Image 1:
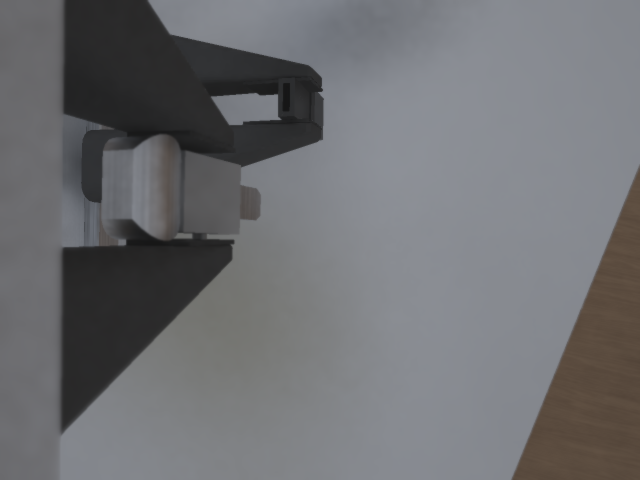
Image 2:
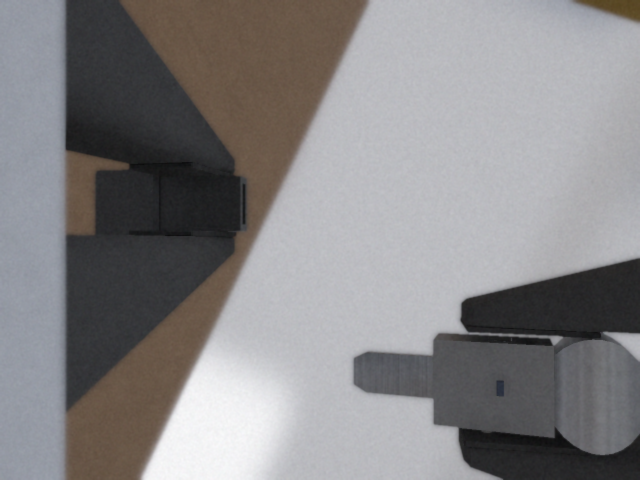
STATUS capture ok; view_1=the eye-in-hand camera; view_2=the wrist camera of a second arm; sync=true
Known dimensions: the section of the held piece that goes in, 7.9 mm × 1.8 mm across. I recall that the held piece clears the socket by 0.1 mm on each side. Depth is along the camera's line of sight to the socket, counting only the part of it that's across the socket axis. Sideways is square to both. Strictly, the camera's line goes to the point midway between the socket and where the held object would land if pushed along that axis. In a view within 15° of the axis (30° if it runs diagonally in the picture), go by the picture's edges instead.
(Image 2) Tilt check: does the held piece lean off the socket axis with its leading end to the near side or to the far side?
far side
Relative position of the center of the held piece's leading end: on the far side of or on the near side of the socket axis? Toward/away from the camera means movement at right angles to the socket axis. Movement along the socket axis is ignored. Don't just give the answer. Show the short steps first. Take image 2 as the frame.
Image 2: leading end at (354, 370), socket at (244, 204)
Image 1: leading end at (258, 205), socket at (286, 97)
Let g be the gap along the axis, d the offset away from image 2's camera, and s the offset downward in image 2
s ≈ 32.3 mm
In image 2 it looks 20.4 mm out along the axis: 0.95 g + 0.29 d - 0.04 s = 20.4
In image 1 it looks -11.6 mm out along the axis: 0.38 g - 0.74 d - 0.55 s = -11.6
Solving: g = 21.9 mm, d = 2.9 mm
Answer: far side
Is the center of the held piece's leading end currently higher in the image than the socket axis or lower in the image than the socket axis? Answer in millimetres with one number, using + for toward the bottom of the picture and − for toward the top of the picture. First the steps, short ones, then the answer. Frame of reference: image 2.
Leading end at (354, 370), socket at (244, 204)
Gap along the axis ≈ 22.0 mm
Pushed straight in, it lands at (244, 366)
Its miss has a component of 162.2 px toward the bottom of the picture
Scale that way ≈ 5.02 px/mm
Offset = 162.2 / 5.02 = 32.3 mm
Answer: 32.3
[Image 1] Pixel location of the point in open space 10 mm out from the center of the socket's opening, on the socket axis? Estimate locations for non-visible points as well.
(275, 87)
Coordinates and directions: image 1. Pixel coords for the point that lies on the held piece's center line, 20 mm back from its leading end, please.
(212, 198)
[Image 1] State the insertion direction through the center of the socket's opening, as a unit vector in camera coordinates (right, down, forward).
[0.23, 0.01, 0.97]
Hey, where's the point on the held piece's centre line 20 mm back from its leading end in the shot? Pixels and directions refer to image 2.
(460, 378)
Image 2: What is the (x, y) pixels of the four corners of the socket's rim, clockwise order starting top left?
(242, 183), (245, 184), (245, 224), (242, 224)
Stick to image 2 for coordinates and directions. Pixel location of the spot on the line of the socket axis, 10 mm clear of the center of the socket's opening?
(293, 203)
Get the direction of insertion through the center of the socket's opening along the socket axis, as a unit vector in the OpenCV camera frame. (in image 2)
[-0.99, 0.00, 0.17]
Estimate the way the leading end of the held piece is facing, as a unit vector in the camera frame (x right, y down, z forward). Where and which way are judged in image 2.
[-0.95, 0.00, 0.32]
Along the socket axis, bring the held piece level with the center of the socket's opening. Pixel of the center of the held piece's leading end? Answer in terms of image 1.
(284, 210)
